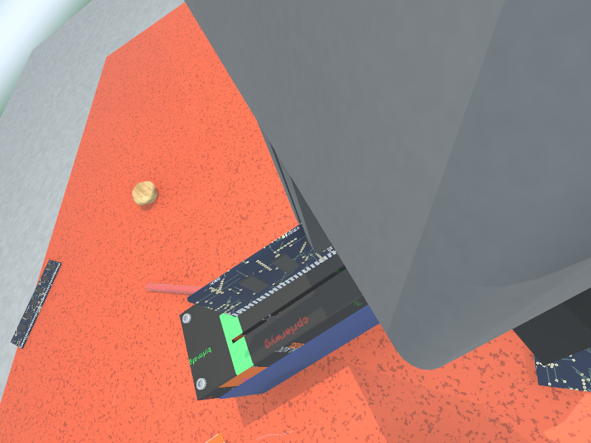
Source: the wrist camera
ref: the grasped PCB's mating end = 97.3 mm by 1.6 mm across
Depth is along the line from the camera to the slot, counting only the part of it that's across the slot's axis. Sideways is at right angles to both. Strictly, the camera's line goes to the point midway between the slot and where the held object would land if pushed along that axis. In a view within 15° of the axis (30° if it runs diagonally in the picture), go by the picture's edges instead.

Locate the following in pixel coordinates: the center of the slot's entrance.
[312, 288]
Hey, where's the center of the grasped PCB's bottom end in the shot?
[333, 253]
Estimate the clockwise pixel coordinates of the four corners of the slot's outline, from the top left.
[234, 337], [398, 228], [401, 232], [236, 341]
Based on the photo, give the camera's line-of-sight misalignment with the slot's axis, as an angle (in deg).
27 degrees
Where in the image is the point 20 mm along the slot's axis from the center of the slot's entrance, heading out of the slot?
[292, 278]
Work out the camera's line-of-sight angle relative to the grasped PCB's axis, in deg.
26 degrees
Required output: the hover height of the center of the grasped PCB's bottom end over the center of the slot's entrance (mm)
18 mm
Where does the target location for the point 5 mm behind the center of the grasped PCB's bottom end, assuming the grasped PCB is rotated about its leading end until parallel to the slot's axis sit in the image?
[328, 250]
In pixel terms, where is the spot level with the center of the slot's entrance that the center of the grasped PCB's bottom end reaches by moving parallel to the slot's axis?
[347, 265]
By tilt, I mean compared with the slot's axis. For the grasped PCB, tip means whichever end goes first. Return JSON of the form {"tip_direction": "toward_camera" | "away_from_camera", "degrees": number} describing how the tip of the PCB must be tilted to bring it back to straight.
{"tip_direction": "toward_camera", "degrees": 2}
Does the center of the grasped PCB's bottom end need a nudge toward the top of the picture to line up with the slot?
no
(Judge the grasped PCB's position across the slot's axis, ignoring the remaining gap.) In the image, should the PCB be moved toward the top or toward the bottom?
Bottom
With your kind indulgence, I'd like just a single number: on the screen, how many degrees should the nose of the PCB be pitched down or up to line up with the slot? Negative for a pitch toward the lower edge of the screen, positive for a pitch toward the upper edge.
+5°
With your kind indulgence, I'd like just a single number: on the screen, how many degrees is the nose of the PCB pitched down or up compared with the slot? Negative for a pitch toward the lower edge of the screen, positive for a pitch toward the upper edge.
-5°
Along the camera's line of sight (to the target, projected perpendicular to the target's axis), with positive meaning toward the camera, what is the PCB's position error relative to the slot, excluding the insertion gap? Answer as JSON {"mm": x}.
{"mm": 9}
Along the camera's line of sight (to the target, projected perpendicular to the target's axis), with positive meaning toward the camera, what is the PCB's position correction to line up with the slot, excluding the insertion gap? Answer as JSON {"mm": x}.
{"mm": -9}
